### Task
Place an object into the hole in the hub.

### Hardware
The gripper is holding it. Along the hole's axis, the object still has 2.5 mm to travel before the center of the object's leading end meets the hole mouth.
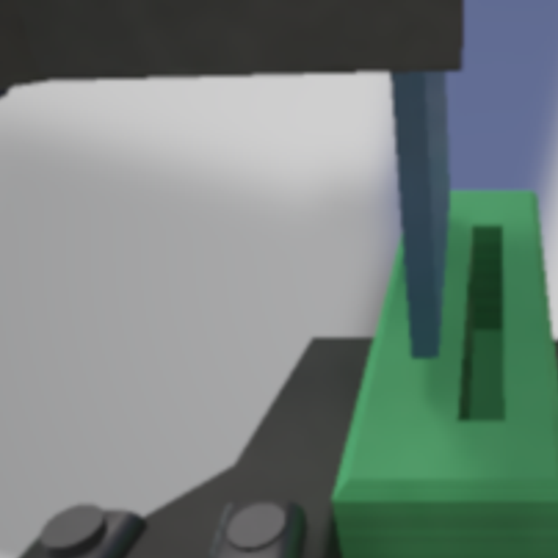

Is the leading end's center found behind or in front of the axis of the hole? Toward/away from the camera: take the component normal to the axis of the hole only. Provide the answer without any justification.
Behind
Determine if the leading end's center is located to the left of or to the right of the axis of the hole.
Left
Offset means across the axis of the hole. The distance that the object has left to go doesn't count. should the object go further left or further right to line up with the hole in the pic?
further right
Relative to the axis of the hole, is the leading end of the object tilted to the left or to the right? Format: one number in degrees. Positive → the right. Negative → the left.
-0.2
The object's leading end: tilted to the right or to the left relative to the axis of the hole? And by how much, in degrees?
Left, 0.2°
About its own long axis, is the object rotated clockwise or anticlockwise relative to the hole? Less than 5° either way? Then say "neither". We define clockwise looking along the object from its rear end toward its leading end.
neither
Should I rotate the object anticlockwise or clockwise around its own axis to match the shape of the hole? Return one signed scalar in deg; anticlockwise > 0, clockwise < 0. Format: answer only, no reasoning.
-1.8
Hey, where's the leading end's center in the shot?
(434, 264)
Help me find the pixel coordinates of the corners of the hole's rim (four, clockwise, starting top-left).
(471, 224), (502, 224), (505, 420), (457, 420)
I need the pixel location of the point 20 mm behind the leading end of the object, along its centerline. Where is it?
(426, 94)
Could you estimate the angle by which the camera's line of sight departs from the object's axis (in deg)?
60.0°
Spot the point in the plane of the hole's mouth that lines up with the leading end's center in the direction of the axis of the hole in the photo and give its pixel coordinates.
(435, 282)
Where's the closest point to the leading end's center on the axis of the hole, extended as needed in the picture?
(484, 283)
